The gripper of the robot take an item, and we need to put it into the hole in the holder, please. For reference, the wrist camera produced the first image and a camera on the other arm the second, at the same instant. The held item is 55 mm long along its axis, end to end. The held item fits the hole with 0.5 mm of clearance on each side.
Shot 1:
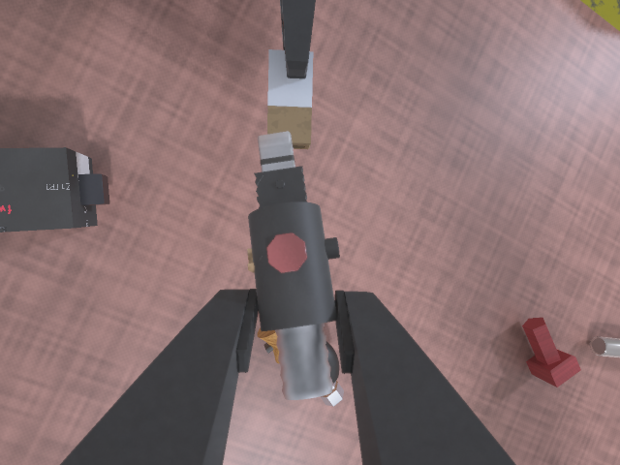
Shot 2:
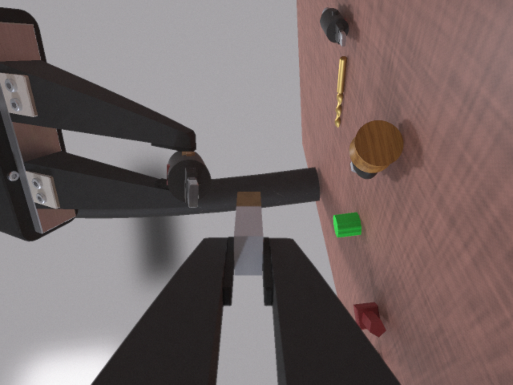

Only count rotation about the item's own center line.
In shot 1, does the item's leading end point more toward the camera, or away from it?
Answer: Away
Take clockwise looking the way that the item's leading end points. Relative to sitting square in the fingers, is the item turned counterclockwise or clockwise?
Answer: Counterclockwise
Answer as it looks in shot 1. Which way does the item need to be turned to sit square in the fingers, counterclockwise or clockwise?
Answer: Clockwise
